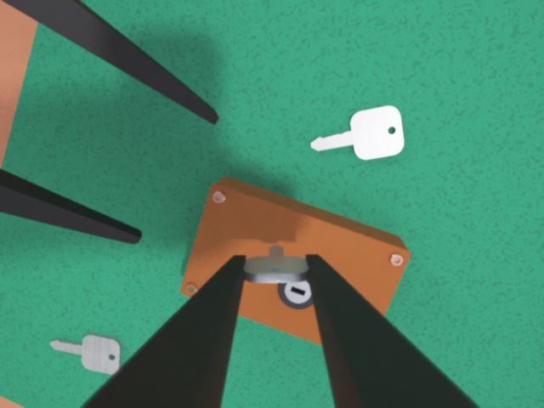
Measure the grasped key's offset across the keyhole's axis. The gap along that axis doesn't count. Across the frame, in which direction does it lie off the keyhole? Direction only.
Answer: left

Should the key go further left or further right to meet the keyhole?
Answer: right

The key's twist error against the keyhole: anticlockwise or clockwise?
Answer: The twist error is anticlockwise.

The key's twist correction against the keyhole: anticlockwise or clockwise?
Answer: The twist correction is clockwise.

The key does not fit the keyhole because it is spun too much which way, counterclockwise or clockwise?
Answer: counterclockwise

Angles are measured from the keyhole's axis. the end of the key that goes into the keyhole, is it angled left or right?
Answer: left

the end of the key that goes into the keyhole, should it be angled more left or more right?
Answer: right

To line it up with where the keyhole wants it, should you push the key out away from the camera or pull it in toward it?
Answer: Push out

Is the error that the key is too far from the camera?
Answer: No

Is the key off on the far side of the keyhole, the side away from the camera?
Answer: No

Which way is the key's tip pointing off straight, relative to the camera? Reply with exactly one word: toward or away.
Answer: away

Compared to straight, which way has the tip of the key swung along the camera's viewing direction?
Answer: Away from the camera
